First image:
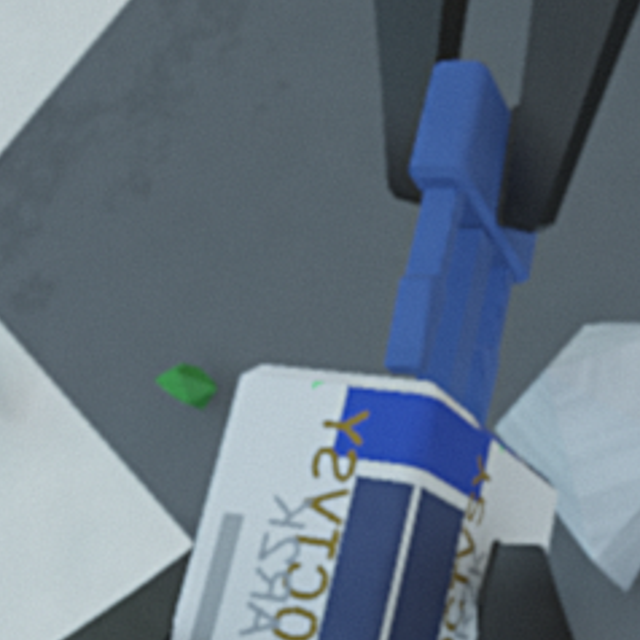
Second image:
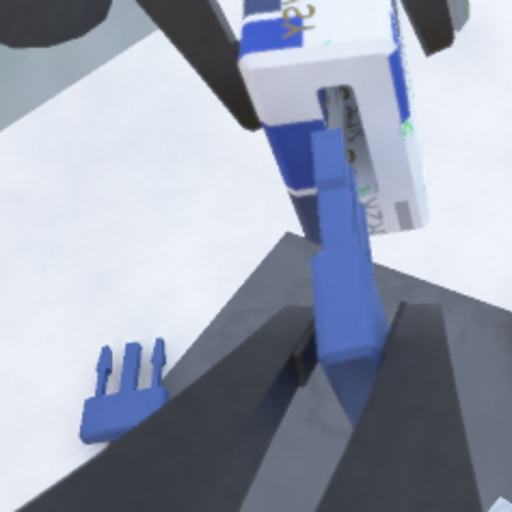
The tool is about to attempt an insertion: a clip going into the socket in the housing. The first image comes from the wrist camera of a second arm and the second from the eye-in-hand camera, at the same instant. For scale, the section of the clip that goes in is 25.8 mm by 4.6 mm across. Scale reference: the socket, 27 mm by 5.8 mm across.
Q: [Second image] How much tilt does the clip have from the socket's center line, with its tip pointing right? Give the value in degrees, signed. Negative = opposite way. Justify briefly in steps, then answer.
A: Tip at (340, 174)
30 mm back along its center line: (358, 330)
If it were straight, that would be at (346, 325)
The difference has a component of 11.5 px right
At about 6.98 px/mm, that's 11.5 / 6.98 = 1.6 mm
Its back end leans asin(1.6 / 30) = 3° that way, so its tip points left
=> -3
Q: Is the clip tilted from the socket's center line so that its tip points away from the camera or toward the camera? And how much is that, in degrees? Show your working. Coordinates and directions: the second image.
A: If it were straight, the clip would be seen about 48° from end-on
It's seen about 51° from end-on
Its back end leans 51 - 48 = 3° away from the camera, so its tip points toward the camera
=> 3° toward
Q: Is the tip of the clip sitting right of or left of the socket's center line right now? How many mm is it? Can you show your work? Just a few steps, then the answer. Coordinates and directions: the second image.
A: Tip at (340, 174), socket at (349, 144)
Gap along the axis ≈ 3.7 mm
Pushed straight in, it lands at (339, 158)
Its miss has a component of 11.0 px left
Scale that way ≈ 6.06 px/mm
Offset = 11.0 / 6.06 = 1.8 mm
=> 1.8 mm left
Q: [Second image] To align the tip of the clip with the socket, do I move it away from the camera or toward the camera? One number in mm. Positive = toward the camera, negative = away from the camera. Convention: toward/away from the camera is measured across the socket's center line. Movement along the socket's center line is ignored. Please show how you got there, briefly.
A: The second image: tip at (340, 174), socket at (349, 144)
The first image: tip at (437, 402), socket at (404, 422)
Let g be the gap along the axis, d the offset away from the second image's camera, and s the offset to the right in the second image
s ≈ -1.8 mm
In the second image it looks 4.9 mm out along the axis: 0.72 g + 0.7 d + 0.01 s = 4.9
In the first image it looks 3.3 mm out along the axis: 0.98 g - 0.17 d - 0.12 s = 3.3
Solving: g = 3.7 mm, d = 3.2 mm
=> 3.2
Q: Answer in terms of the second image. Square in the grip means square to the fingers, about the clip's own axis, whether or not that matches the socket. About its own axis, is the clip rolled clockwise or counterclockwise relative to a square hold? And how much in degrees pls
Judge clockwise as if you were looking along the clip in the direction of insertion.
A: 1° clockwise
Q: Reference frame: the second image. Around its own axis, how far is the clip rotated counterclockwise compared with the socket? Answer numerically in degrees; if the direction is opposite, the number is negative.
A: 0
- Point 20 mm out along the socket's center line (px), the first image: (439, 274)
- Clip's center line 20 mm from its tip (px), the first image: (466, 262)
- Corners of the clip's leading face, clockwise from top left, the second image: (310, 132), (340, 127), (365, 211), (339, 215)
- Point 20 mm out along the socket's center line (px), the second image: (354, 237)
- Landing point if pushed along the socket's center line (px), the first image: (430, 430)
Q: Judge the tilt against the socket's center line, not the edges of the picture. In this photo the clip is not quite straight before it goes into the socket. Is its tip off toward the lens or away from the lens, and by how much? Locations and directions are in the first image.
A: Toward the lens, 5°
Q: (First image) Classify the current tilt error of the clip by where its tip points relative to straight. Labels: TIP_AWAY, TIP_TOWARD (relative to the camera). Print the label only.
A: TIP_TOWARD
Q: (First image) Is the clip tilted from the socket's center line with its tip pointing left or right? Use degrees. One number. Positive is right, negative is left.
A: 0
